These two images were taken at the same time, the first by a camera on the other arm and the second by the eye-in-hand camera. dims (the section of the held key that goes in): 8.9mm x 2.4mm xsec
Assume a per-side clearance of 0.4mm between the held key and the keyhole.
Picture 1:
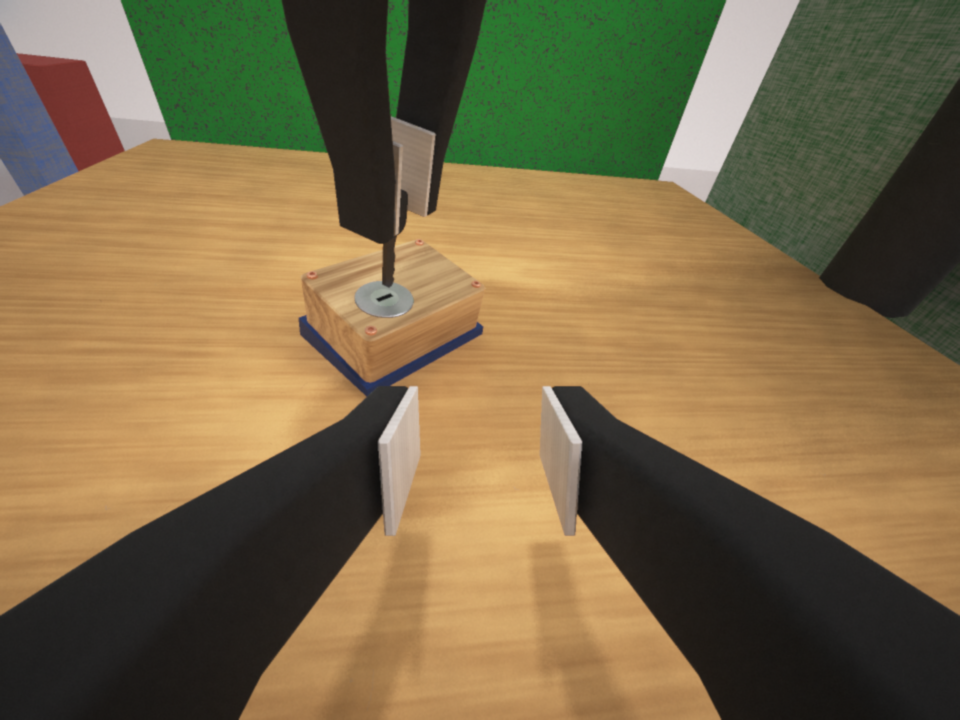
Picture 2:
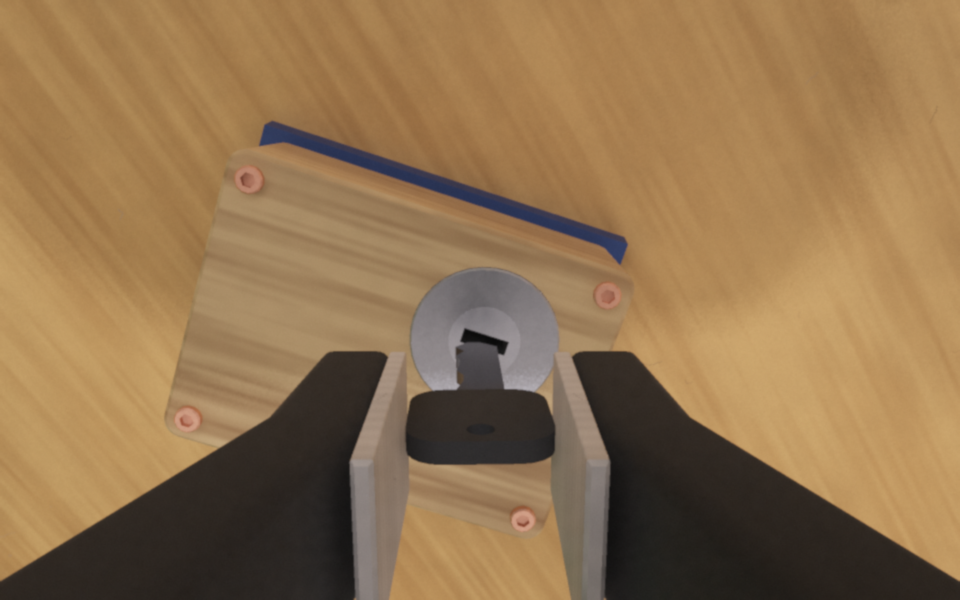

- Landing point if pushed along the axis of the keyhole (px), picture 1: [388, 296]
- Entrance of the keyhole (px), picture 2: [484, 341]
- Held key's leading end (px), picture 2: [473, 348]
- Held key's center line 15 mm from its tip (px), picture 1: [389, 262]
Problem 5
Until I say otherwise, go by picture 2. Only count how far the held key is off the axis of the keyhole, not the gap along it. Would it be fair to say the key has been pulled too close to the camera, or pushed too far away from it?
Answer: pulled
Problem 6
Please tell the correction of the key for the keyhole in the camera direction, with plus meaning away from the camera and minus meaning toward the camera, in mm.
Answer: +1 mm
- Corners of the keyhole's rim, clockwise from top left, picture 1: [375, 298], [390, 293], [393, 296], [378, 302]
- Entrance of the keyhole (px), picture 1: [384, 297]
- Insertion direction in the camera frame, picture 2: [0.00, -0.24, 0.97]
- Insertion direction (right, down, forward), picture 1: [-0.20, 0.69, 0.70]
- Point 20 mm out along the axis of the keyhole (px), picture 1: [385, 265]
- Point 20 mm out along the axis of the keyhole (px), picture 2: [485, 374]
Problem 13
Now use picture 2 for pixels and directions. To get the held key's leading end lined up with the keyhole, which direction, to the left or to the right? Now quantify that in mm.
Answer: Right, 2 mm
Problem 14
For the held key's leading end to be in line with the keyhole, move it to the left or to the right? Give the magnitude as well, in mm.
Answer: Right, 2 mm
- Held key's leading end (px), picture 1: [388, 285]
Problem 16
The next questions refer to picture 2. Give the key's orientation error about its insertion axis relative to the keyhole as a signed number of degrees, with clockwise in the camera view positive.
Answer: -18°
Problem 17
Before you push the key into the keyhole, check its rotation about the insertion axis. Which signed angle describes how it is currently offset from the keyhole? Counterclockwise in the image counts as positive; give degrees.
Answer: +18°
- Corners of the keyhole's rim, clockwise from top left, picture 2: [464, 327], [509, 341], [504, 355], [459, 341]
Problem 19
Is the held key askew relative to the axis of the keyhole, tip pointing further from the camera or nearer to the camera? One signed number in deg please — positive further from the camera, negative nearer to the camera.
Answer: 1
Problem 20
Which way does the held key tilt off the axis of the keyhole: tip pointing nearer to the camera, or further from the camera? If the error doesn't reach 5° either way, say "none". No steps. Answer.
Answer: none
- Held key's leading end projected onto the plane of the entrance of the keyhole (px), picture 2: [473, 338]
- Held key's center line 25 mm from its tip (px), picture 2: [476, 390]
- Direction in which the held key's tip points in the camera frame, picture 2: [-0.03, -0.22, 0.98]
